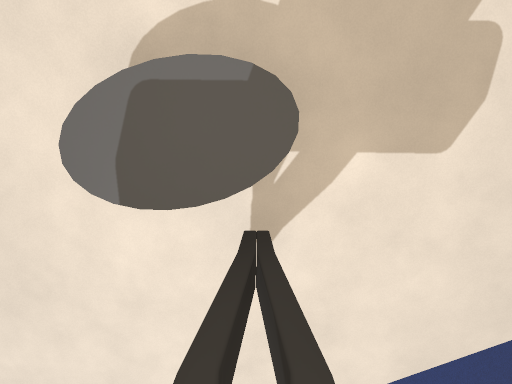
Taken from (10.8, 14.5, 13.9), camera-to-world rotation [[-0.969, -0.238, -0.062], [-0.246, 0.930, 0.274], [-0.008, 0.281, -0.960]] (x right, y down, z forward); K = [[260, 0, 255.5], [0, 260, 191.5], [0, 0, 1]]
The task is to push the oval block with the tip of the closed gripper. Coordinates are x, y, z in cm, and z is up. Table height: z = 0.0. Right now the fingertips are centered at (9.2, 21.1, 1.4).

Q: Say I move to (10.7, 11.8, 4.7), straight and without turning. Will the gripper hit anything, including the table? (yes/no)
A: yes

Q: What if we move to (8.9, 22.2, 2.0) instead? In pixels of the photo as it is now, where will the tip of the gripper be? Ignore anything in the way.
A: (255, 272)

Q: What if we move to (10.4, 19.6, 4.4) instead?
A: (234, 245)

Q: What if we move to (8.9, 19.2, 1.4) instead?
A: (270, 217)
